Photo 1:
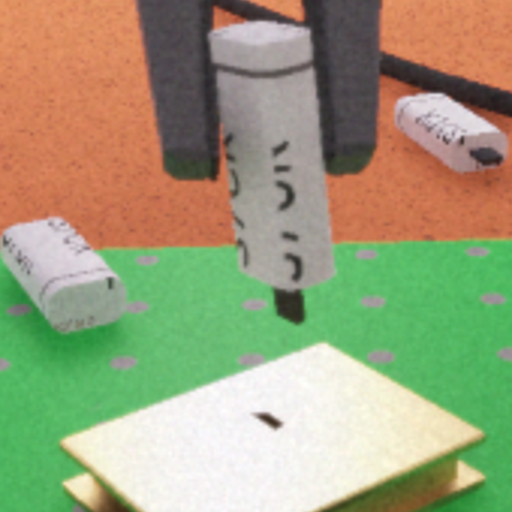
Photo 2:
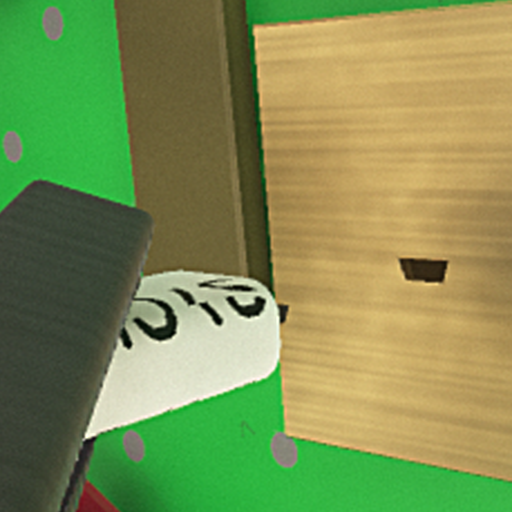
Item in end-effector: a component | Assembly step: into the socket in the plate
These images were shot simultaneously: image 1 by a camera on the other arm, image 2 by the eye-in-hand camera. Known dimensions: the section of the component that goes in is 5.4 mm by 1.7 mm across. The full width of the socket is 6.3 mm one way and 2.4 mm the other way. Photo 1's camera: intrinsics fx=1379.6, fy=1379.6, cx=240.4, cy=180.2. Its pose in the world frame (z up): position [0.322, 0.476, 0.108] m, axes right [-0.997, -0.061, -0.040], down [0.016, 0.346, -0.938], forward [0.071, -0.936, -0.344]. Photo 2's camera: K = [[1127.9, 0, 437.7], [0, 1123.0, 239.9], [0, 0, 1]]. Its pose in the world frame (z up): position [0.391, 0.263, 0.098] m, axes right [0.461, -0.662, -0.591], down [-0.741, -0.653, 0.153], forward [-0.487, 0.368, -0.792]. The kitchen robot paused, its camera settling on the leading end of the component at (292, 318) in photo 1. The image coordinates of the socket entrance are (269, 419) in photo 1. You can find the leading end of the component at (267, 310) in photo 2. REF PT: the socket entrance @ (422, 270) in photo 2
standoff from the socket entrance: 17 mm
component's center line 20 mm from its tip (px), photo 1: (275, 178)
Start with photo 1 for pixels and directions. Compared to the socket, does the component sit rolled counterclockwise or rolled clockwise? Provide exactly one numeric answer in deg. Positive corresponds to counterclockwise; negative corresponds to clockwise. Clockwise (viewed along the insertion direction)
-2
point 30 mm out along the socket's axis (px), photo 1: (262, 224)
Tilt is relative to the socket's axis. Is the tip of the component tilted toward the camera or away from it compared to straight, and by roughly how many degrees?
Toward the camera, 3°
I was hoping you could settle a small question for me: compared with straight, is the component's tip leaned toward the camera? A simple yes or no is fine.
Yes
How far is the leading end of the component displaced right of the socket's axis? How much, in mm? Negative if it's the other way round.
4
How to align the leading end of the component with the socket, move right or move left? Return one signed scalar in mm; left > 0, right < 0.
4
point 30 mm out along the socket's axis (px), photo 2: (199, 335)
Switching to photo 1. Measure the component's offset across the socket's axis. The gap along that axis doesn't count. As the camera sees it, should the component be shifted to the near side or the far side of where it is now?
the far side
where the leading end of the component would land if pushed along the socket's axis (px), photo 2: (386, 277)
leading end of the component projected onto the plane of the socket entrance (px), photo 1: (295, 431)
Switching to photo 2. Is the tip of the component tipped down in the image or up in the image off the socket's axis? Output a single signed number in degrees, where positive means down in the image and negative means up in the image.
1
